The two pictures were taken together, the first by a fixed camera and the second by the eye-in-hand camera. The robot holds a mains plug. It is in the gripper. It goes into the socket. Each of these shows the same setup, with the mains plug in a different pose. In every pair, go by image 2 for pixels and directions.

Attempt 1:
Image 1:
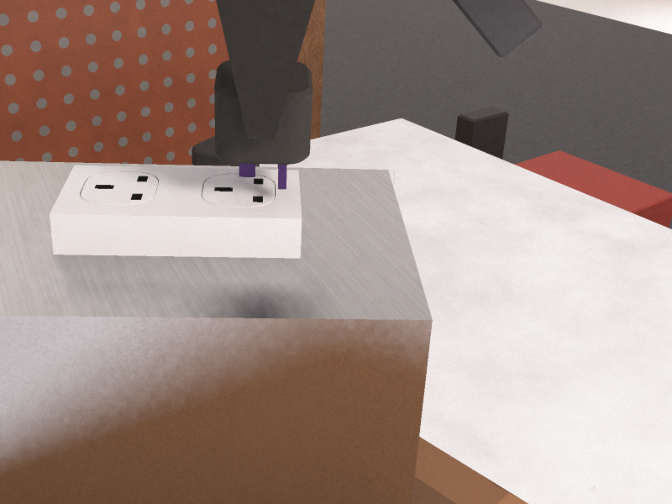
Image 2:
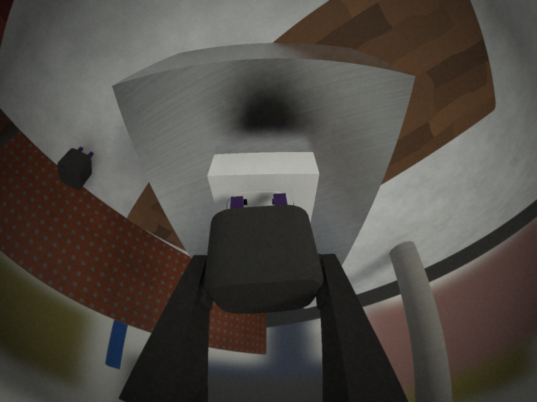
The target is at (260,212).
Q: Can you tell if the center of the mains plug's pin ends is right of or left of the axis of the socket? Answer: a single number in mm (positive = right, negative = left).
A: -0.8

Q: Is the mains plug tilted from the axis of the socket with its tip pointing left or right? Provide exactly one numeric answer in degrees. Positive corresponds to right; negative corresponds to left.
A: -4
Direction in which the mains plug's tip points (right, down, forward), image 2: [-0.08, -0.71, 0.70]

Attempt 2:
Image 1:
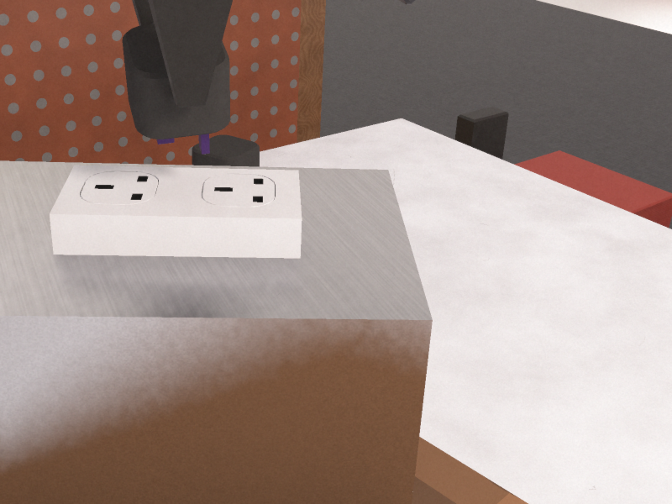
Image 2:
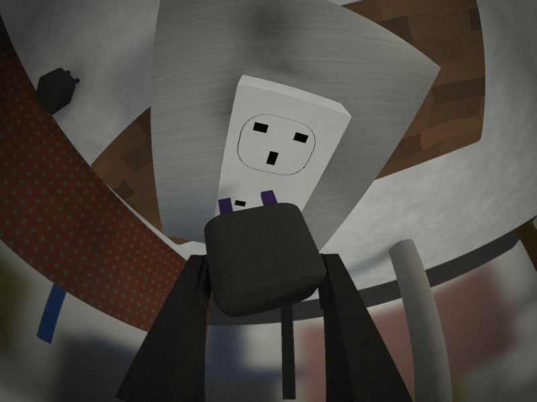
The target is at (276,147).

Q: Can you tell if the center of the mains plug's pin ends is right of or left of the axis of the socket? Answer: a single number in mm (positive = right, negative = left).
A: -14.6

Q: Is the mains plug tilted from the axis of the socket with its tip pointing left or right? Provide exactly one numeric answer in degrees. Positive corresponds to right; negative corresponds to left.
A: -15
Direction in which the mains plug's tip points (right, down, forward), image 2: [-0.26, -0.73, 0.63]

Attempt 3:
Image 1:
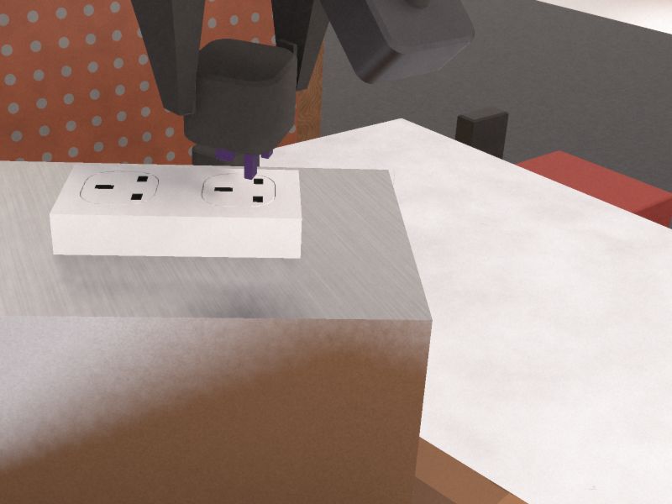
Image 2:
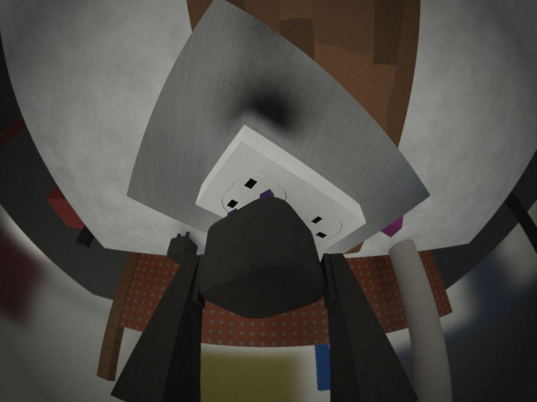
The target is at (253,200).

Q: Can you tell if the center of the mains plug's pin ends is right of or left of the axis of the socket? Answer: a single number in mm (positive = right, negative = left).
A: +4.2

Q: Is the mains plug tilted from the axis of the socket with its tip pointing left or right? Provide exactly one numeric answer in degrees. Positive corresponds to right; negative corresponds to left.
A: -3
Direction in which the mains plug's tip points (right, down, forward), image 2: [-0.07, -0.63, 0.77]
